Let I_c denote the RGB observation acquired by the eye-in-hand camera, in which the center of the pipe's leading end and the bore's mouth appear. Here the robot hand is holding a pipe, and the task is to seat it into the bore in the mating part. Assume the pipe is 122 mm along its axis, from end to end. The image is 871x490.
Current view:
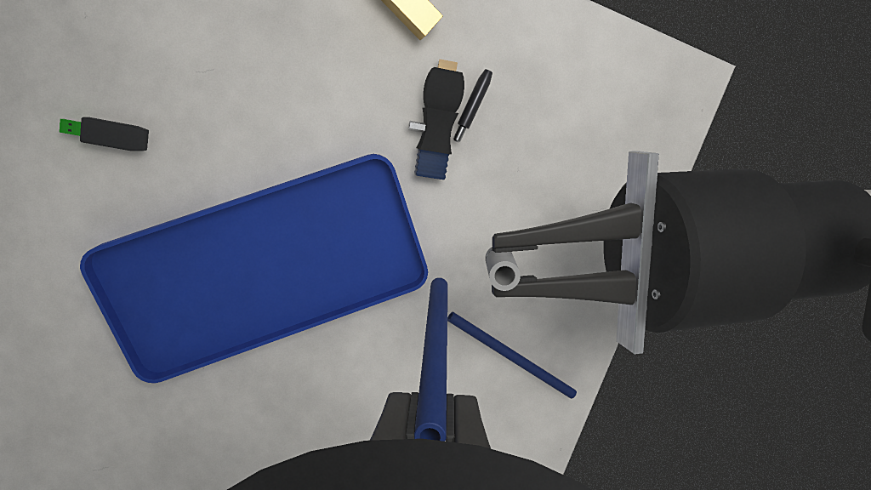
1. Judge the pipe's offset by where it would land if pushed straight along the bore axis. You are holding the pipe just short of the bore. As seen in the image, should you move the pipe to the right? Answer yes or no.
Yes

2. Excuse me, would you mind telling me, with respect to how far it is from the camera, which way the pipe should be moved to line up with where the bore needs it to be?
Nearer the camera

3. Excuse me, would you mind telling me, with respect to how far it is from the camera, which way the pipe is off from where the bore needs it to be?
Too far from the camera

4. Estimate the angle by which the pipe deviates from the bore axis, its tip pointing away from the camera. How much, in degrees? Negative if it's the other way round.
0
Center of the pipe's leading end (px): (439, 285)
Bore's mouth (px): (504, 276)
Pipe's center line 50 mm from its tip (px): (436, 327)
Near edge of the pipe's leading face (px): (438, 277)
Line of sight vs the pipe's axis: 18 degrees
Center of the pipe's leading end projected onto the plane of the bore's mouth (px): (439, 285)
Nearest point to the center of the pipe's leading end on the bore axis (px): (504, 276)
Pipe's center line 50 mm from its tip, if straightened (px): (436, 327)
